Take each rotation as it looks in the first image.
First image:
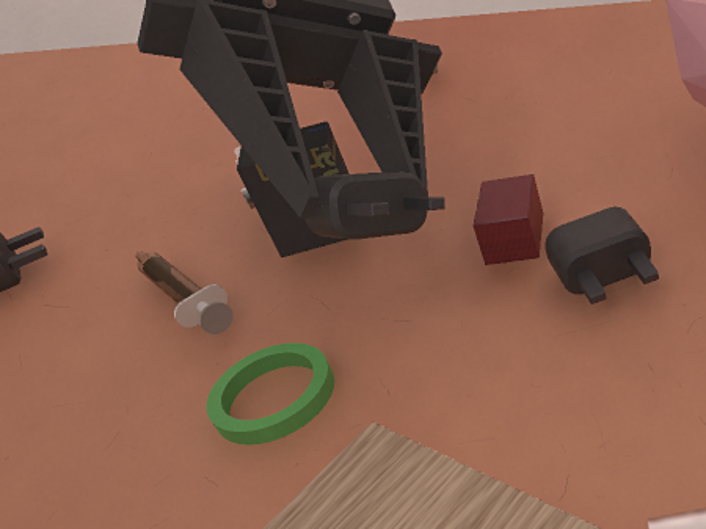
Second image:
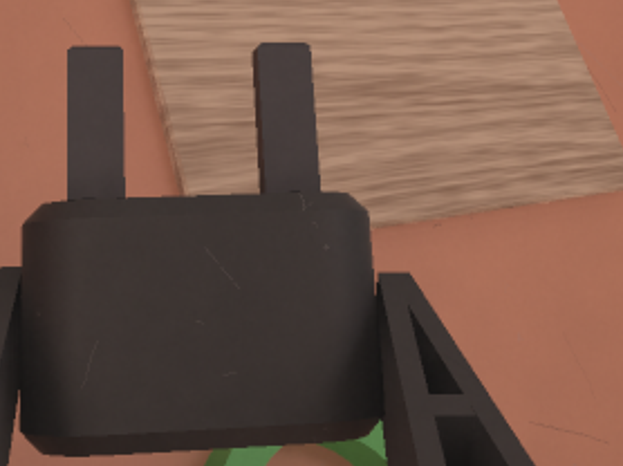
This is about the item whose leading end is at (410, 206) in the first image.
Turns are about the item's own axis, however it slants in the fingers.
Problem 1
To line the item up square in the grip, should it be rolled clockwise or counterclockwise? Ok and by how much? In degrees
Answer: 7° clockwise
